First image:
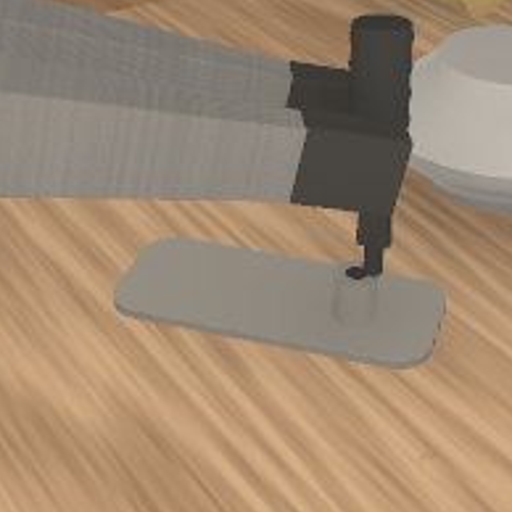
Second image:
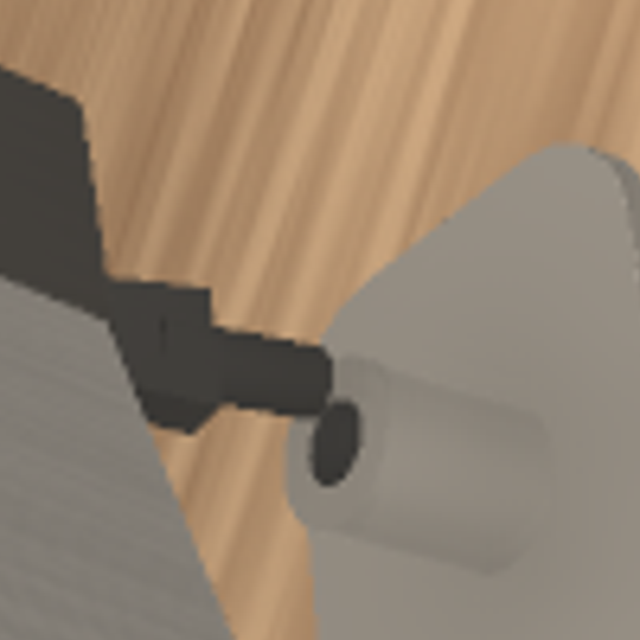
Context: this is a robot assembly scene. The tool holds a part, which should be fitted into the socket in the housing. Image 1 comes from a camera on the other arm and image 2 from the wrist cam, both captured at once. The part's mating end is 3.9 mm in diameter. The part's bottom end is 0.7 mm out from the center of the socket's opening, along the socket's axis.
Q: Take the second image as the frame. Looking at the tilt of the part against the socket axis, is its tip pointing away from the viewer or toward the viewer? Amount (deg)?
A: toward, 4°

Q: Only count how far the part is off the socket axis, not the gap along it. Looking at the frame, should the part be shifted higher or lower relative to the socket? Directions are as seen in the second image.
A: Lower

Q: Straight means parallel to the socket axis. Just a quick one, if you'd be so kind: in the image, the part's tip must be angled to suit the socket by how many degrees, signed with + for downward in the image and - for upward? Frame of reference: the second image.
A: +5°

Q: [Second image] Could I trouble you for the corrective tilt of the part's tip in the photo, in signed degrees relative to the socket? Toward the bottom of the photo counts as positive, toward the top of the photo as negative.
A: +5°

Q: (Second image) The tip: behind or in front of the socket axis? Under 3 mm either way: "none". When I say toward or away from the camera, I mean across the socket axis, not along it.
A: none

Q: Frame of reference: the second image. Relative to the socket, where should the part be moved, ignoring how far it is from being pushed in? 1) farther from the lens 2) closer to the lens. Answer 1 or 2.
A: 2
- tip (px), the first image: (372, 272)
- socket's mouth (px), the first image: (356, 272)
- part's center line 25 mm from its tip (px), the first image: (377, 156)
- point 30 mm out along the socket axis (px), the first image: (362, 141)
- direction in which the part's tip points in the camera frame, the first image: [-0.02, 0.91, 0.42]
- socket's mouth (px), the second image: (335, 442)
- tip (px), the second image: (315, 383)
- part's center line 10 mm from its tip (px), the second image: (140, 350)
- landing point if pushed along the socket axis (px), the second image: (327, 386)
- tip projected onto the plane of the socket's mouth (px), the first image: (372, 275)
